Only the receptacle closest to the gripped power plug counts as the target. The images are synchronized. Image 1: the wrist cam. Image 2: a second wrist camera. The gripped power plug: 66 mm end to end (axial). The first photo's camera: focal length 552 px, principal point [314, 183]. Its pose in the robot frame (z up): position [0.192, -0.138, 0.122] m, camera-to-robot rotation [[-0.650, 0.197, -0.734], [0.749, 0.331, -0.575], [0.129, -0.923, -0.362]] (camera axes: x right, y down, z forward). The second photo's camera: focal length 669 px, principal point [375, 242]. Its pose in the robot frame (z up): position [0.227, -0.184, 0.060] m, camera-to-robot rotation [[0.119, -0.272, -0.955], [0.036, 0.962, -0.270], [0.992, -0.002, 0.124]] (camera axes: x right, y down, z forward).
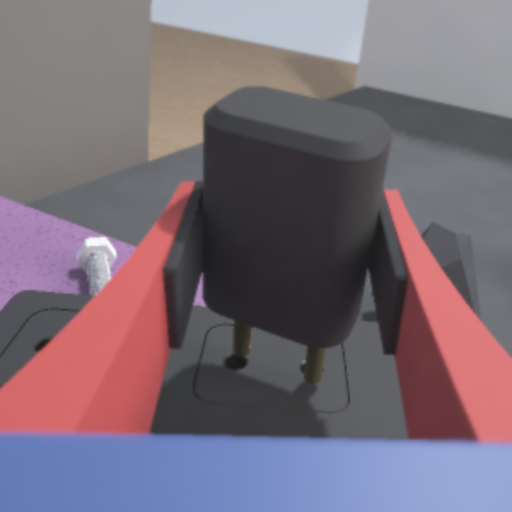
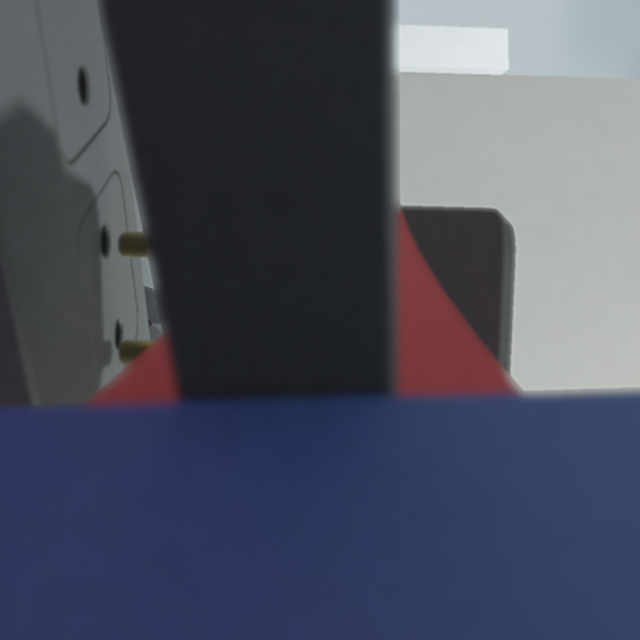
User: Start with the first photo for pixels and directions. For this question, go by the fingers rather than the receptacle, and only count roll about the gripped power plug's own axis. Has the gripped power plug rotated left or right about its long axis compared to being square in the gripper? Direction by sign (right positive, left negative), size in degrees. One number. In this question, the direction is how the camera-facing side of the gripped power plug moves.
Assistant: -22

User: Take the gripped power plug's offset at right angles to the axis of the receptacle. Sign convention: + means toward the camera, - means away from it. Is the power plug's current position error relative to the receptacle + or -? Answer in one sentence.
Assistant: The error is +.

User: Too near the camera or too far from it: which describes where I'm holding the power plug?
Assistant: Too near the camera.

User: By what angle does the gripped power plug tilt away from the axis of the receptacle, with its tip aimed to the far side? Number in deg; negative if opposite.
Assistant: +7

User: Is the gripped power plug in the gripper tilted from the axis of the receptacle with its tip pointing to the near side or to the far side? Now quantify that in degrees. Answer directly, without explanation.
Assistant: Far side, 7 degrees

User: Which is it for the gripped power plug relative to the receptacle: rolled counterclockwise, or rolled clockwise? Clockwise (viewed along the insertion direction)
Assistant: Clockwise

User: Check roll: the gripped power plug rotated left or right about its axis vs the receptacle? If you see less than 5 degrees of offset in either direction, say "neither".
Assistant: Left

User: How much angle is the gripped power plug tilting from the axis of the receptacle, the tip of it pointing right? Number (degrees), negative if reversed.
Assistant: +1
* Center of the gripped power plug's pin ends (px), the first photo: [276, 364]
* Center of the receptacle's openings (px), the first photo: [273, 364]
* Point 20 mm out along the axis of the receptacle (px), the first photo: [282, 296]
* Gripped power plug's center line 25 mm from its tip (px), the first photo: [283, 284]
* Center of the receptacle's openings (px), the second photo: [112, 289]
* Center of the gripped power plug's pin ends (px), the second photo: [122, 298]
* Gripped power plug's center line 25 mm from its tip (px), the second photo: [265, 302]
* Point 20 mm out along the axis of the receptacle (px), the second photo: [228, 287]
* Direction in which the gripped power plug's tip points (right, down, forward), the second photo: [-1.00, -0.03, 0.00]
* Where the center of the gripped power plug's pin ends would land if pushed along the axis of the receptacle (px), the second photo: [109, 298]
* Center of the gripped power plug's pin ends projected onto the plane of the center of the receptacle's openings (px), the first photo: [275, 371]

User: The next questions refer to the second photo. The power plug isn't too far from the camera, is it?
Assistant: No, it isn't.

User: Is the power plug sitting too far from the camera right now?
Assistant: No
